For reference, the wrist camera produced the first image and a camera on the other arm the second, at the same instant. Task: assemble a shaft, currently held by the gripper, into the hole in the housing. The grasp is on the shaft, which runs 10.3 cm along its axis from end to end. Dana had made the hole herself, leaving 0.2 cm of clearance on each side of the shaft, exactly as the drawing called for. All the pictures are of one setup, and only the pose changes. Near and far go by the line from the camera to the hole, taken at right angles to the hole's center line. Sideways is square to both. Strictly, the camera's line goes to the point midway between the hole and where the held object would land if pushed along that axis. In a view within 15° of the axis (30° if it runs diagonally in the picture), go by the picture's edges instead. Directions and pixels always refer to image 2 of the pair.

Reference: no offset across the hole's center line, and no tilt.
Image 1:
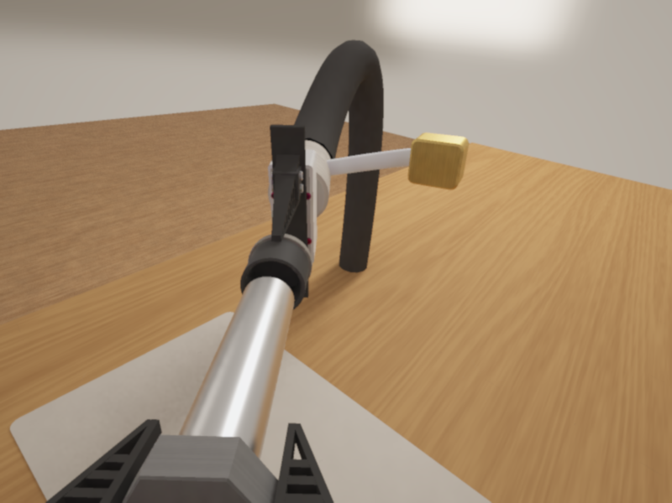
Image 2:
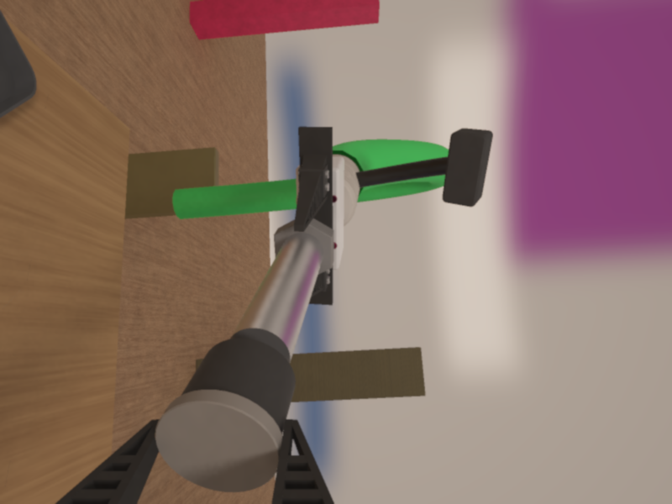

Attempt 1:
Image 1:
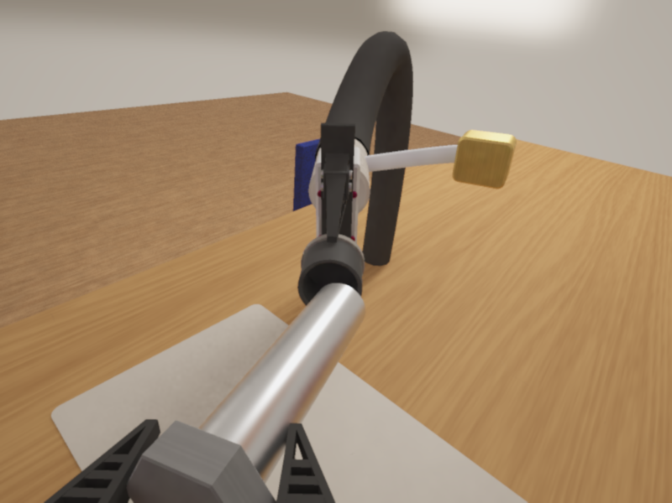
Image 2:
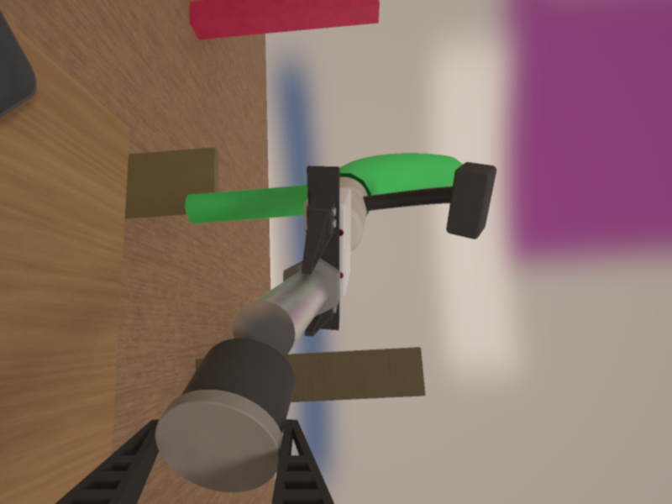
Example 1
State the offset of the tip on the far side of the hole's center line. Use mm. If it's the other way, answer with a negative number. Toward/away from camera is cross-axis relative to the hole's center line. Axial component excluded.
-5.8
